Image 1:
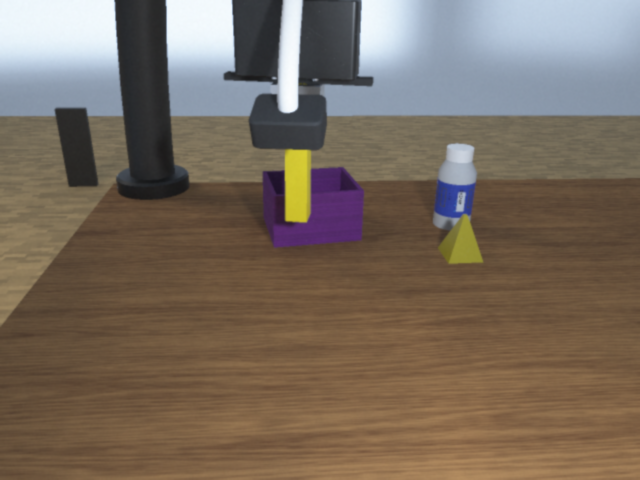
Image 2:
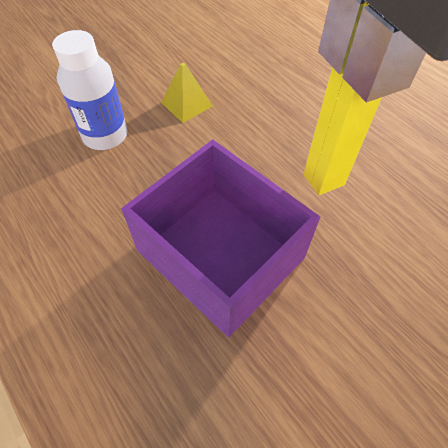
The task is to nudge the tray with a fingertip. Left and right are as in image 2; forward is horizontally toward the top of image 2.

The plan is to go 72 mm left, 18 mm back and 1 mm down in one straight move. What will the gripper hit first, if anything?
The tray
